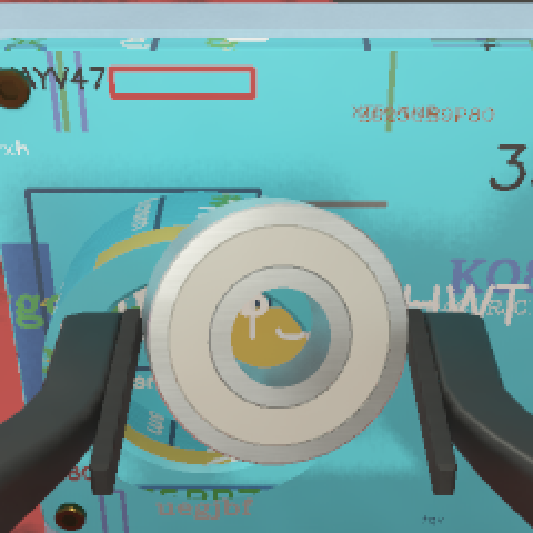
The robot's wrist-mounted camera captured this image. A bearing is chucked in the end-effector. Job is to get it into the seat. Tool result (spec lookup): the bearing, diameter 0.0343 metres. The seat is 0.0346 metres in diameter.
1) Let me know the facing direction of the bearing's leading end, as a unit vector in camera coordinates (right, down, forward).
[-0.17, -0.22, 0.96]
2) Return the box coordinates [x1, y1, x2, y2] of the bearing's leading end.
[142, 197, 384, 440]
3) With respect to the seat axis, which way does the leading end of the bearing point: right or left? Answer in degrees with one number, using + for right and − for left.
-9
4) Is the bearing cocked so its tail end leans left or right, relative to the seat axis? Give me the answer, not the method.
Right
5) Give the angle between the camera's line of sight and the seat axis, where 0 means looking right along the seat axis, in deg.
35 deg
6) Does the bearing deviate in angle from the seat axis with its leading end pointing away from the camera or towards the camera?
Away
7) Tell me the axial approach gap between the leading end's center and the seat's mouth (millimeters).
7 mm
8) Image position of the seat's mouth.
x=201, y=380
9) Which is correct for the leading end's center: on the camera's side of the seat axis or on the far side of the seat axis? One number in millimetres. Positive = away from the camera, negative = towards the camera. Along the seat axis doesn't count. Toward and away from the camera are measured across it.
-15
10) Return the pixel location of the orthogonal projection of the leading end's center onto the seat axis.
x=198, y=407
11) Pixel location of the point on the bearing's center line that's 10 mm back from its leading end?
x=279, y=335
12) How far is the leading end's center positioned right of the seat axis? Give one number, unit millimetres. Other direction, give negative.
+9
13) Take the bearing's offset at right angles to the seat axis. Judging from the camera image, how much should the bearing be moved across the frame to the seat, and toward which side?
9 mm toward the left
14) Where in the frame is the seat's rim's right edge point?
x=314, y=386
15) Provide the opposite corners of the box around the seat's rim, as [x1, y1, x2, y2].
[86, 281, 314, 467]
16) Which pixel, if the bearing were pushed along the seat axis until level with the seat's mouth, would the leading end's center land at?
x=266, y=296
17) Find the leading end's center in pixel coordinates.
x=266, y=321
